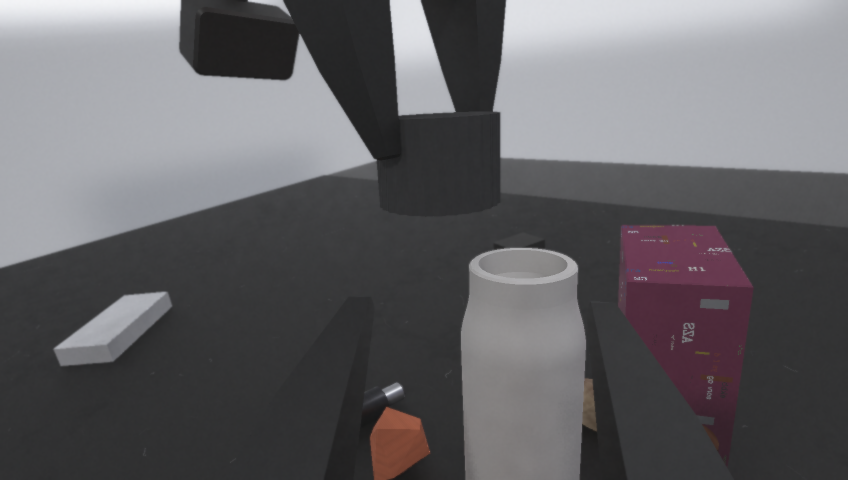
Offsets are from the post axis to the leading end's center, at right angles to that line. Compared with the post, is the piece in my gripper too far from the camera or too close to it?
It's too far from the camera.
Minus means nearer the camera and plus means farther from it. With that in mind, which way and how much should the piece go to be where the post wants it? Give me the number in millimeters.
-9 mm
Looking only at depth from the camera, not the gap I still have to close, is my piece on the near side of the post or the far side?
It's on the far side.
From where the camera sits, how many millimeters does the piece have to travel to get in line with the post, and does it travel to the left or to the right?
29 mm, to the right
